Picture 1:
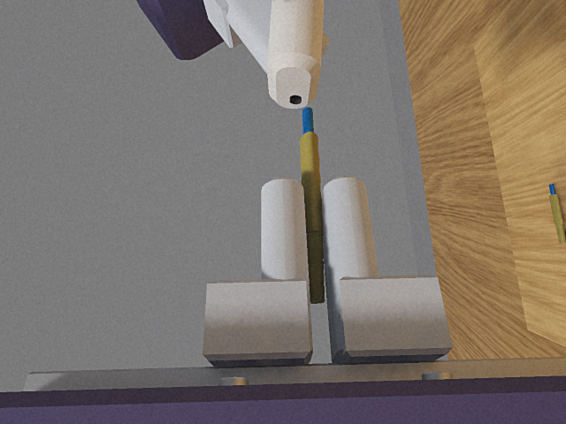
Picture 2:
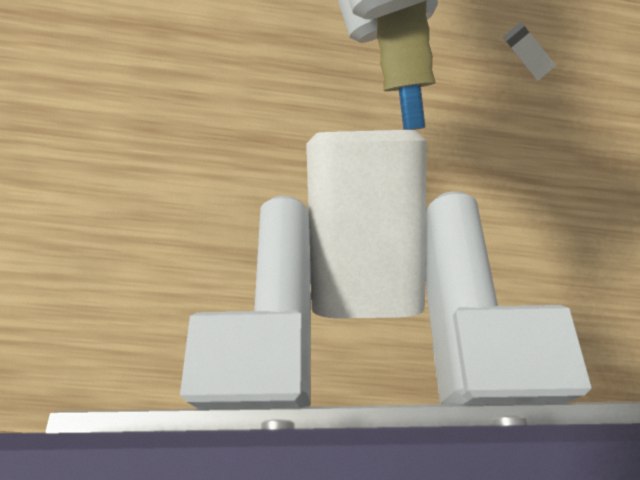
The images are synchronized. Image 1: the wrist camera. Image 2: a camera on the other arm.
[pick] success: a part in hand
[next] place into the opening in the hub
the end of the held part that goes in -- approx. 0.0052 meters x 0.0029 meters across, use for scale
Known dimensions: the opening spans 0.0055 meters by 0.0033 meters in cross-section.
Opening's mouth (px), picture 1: x=295, y=99
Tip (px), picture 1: x=307, y=111
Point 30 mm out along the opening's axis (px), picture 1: x=289, y=206
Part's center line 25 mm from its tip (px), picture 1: x=311, y=193
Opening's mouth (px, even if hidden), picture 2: x=390, y=131
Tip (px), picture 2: x=414, y=129
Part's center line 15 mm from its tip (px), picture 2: x=406, y=63
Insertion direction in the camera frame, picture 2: [0.03, 0.99, 0.17]
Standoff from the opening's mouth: 0.5 mm
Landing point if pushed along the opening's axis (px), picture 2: x=414, y=131
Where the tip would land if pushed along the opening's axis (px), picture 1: x=307, y=110
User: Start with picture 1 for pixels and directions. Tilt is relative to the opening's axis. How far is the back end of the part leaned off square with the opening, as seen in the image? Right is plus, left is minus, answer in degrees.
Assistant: 5°
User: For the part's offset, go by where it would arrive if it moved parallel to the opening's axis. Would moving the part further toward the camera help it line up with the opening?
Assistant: Yes
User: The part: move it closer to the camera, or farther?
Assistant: Closer
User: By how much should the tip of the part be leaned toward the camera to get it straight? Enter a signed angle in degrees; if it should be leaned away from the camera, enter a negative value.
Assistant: 6°
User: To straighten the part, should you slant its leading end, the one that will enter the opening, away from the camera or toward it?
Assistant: toward
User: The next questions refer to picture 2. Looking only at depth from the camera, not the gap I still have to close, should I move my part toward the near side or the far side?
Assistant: Toward the near side.
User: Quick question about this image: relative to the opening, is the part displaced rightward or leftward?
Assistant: It's displaced rightward.
